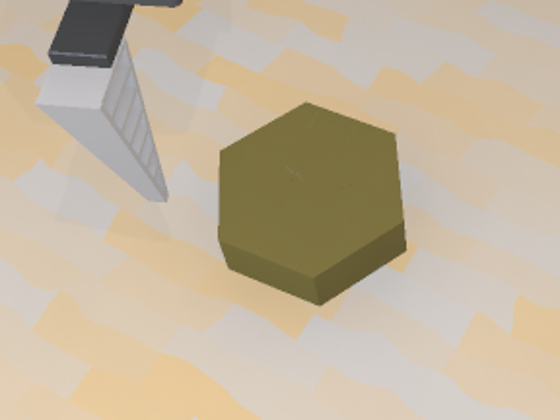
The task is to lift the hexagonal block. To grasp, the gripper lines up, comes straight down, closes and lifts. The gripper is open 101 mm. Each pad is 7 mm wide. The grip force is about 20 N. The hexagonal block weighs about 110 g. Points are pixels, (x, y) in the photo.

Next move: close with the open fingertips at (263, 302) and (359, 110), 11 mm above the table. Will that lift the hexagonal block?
Yes
